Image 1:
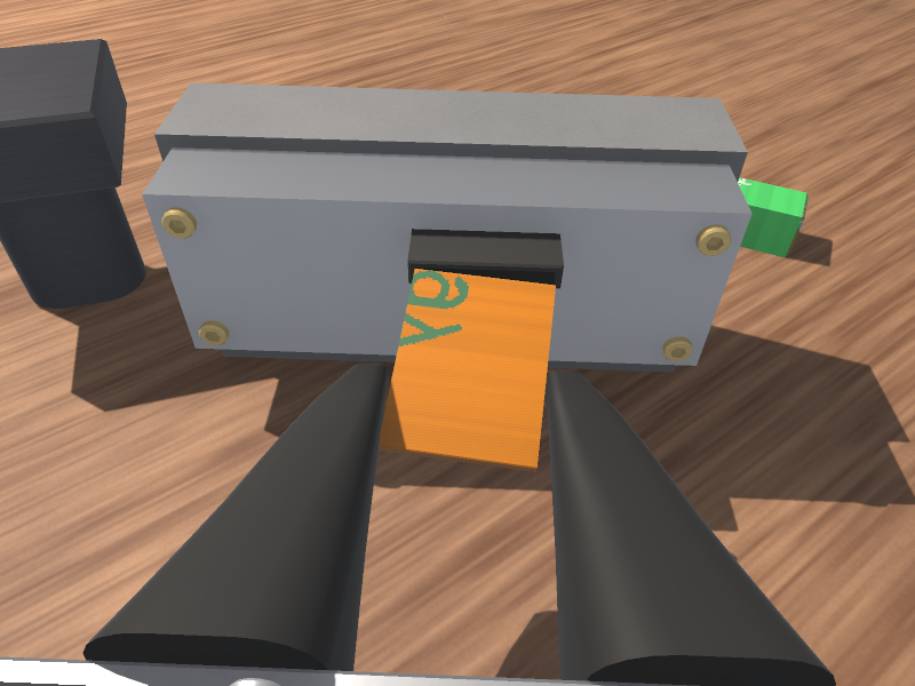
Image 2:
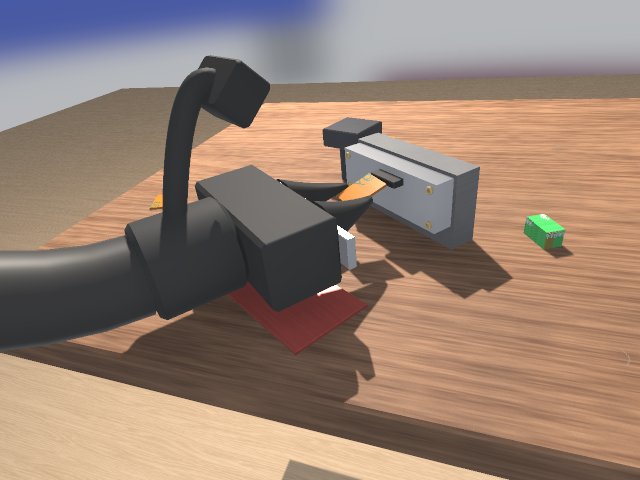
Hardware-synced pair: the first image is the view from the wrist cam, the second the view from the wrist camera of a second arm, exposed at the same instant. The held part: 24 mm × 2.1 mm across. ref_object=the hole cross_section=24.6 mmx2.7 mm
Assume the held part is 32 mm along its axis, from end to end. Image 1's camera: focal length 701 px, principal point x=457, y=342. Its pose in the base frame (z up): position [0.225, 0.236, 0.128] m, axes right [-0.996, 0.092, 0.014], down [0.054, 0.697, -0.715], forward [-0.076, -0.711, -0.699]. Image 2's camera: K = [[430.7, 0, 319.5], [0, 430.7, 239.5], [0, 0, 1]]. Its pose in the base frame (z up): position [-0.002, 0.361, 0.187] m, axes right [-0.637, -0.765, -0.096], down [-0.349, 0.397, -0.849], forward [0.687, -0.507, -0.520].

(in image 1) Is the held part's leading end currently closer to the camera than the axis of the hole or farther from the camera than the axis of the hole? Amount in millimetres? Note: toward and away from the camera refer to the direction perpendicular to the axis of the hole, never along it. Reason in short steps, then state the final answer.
Image 1: leading end at x=484, y=279, hole at x=485, y=276
Image 2: leading end at x=377, y=179, hole at x=381, y=180
Let g be the gap along the axis, d the offset away from image 1's camera, and s the offset to the right in image 1
s ≈ 0.0 mm
In image 1 it looks 0.6 mm out along the axis: 0.63 g + 0.78 d = 0.6
In image 2 it looks -1.8 mm across the axis (down is positive): 0.88 d + 0.47 s = -1.8
Solving: g = 3.5 mm, d = -2.0 mm
Answer: 2.0 mm closer
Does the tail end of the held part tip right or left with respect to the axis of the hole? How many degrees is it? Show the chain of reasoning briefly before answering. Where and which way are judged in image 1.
Leading end at x=484, y=279
30 mm back along its center line: x=458, y=446
If it were straight, that would be at x=483, y=415
The difference has a component of 25.4 px left
At about 6.88 px/mm, that's 25.4 / 6.88 = 3.7 mm
Its tail end leans asin(3.7 / 30) = 7° that way, so its leading end points right
Answer: 7 degrees left
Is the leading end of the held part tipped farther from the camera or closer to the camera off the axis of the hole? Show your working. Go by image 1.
If it were straight, the held part would be seen about 39° from end-on
It's seen about 58° from end-on
Its tail end leans 58 - 39 = 19° farther from the camera, so its leading end points closer to the camera
Answer: closer
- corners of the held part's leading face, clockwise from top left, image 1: x=415, y=267, x=556, y=284, x=554, y=291, x=415, y=274
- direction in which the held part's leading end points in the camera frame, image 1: [0.15, -0.88, 0.44]
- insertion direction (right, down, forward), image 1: [0.03, -0.70, 0.72]
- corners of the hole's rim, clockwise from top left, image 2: x=371, y=174, x=392, y=183, x=392, y=187, x=371, y=177
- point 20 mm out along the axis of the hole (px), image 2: x=360, y=188
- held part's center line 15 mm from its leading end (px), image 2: x=362, y=190
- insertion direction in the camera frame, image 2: [0.84, -0.35, 0.42]
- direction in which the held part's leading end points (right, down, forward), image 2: [0.82, -0.56, 0.14]
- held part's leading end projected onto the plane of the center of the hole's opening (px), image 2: x=381, y=178
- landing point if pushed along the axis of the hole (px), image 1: x=484, y=266
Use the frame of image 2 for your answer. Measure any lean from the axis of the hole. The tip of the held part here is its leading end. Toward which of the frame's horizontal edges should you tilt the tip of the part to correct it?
Toward the bottom edge
